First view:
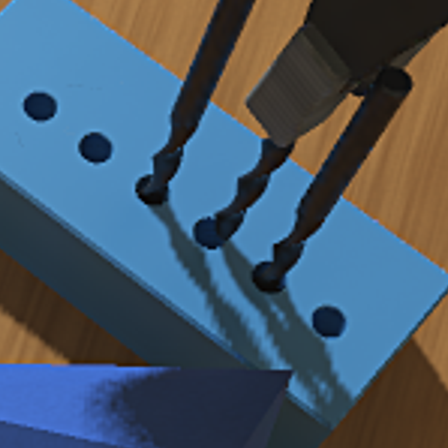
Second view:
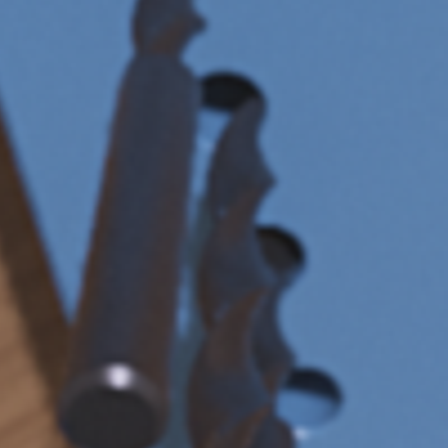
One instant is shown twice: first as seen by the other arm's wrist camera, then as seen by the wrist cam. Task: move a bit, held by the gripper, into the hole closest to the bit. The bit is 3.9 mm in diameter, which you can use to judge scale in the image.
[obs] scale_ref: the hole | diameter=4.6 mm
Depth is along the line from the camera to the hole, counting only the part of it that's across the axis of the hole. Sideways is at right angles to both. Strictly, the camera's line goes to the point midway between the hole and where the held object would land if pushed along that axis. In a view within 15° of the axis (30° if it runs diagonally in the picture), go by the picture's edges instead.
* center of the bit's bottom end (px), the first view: [221, 228]
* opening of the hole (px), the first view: [210, 233]
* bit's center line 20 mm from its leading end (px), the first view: [270, 155]
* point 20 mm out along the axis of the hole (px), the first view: [253, 153]
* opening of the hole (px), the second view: [224, 110]
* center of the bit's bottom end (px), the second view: [245, 124]
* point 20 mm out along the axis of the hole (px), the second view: [210, 292]
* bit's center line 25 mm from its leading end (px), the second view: [228, 395]
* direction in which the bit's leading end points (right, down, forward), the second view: [0.02, -0.51, 0.86]
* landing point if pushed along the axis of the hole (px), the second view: [246, 118]
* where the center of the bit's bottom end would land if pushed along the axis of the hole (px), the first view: [219, 231]

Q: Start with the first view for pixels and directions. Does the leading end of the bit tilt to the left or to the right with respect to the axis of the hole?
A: left

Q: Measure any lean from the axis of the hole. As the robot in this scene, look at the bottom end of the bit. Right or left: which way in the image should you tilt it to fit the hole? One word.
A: right

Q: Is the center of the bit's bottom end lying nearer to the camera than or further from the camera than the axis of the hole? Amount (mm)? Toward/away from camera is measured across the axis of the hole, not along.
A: further, 0.9 mm

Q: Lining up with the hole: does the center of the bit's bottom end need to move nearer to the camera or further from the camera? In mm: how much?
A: nearer, 0.9 mm

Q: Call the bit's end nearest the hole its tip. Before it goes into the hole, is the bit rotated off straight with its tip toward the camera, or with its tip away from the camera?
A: It's rotated with its tip away from the camera.

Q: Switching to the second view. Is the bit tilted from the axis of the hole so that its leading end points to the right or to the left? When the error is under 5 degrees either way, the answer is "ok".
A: ok
